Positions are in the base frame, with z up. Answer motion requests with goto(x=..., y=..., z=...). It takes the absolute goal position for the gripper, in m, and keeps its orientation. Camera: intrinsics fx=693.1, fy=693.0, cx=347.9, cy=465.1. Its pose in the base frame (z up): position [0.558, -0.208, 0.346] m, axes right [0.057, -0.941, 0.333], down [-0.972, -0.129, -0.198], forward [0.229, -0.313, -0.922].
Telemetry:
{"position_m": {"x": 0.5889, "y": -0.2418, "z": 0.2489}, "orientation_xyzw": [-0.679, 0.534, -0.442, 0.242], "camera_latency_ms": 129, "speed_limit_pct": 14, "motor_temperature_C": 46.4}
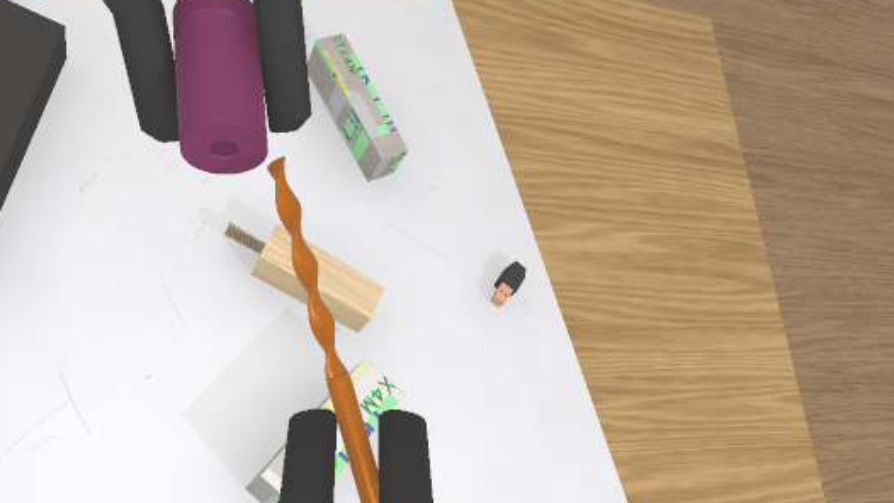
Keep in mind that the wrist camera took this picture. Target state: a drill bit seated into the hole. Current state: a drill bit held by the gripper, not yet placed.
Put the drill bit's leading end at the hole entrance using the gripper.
goto(x=0.5893, y=-0.2337, z=0.2480)
